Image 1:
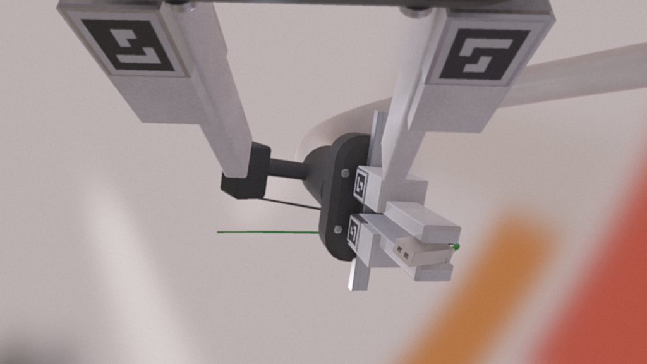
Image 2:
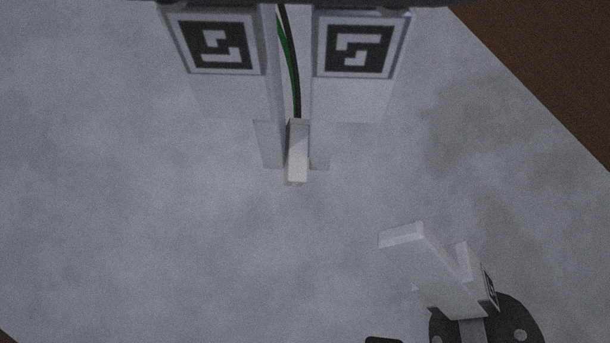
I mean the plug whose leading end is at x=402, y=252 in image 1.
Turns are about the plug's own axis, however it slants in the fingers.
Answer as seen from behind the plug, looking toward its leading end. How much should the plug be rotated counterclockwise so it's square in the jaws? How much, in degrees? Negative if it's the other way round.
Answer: -12

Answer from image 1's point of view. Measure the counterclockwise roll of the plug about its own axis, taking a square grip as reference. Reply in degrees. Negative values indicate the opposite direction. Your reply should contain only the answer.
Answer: -12

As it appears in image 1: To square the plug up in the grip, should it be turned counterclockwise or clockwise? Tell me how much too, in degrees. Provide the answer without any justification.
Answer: counterclockwise, 12 degrees
